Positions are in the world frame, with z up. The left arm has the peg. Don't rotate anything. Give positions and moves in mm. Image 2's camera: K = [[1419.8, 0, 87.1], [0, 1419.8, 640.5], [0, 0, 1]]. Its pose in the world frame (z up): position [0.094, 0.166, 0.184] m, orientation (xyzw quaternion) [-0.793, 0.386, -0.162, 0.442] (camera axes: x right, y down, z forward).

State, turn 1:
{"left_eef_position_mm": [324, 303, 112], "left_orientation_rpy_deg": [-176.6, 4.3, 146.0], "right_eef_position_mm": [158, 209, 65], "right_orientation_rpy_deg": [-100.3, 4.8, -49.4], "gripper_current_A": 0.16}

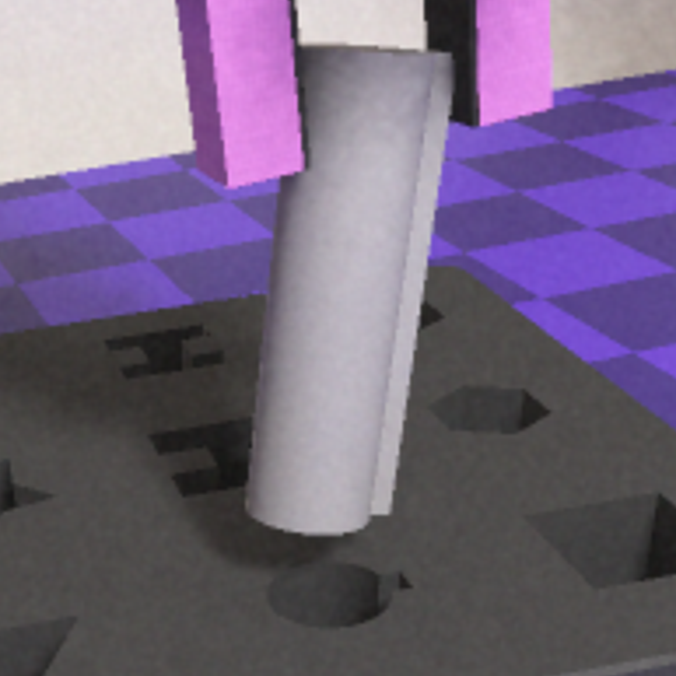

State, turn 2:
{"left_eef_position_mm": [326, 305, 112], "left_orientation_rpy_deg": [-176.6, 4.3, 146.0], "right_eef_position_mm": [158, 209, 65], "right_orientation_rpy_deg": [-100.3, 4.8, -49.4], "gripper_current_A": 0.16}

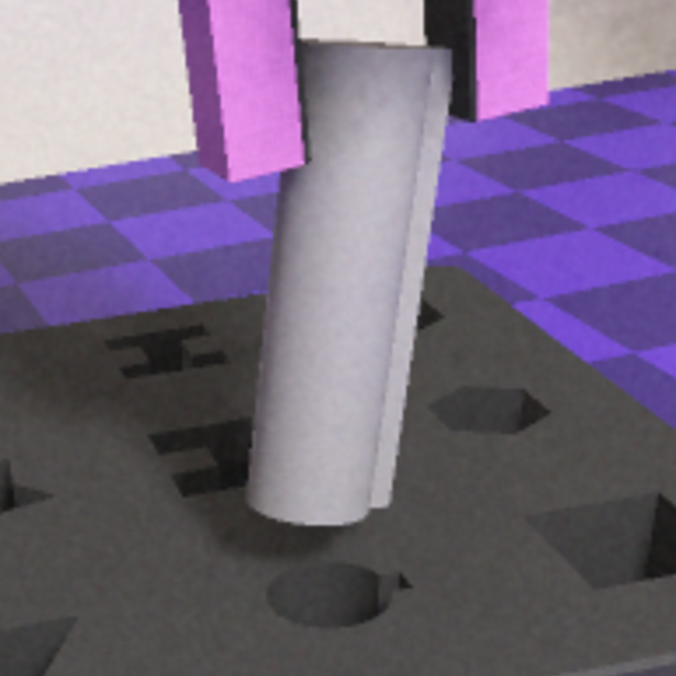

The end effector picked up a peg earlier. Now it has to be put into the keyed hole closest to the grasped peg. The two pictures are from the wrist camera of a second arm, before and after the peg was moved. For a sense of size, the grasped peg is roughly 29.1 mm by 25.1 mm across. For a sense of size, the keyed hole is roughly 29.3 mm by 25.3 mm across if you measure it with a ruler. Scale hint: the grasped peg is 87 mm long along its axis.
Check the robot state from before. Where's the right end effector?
[158, 209, 65]
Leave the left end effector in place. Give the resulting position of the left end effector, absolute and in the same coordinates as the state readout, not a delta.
[326, 305, 112]
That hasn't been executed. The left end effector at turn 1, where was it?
[324, 303, 112]
